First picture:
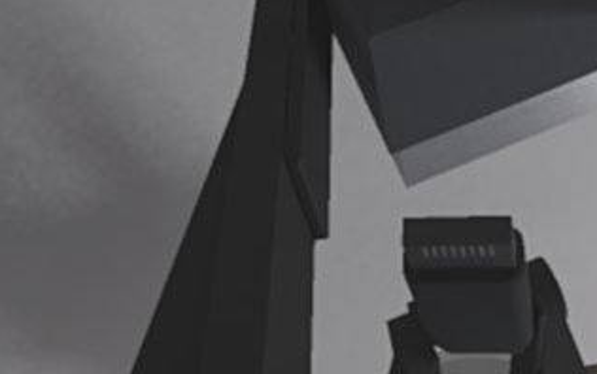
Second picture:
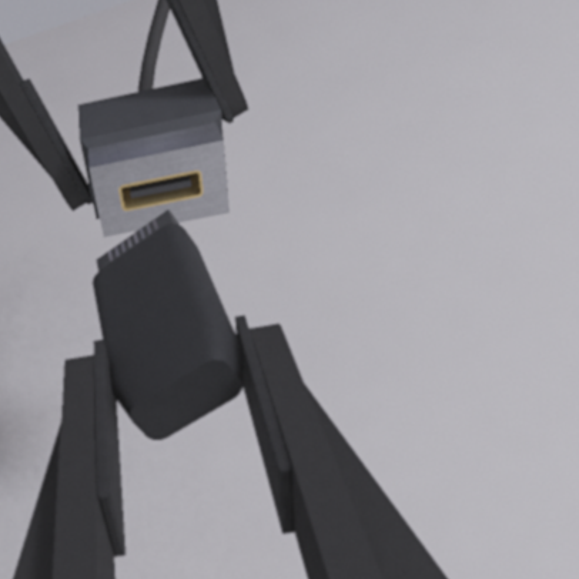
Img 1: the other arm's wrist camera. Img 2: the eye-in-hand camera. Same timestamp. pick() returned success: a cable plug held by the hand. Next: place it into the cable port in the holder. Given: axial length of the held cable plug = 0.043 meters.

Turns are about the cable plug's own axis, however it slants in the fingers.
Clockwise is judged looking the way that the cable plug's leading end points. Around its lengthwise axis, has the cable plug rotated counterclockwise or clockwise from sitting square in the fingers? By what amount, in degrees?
counterclockwise, 25°
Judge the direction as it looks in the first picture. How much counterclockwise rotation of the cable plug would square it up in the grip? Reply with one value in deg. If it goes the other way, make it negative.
25
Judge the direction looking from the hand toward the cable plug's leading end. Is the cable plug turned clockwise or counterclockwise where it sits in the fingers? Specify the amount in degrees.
counterclockwise, 25°
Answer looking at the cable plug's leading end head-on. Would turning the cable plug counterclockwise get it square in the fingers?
yes
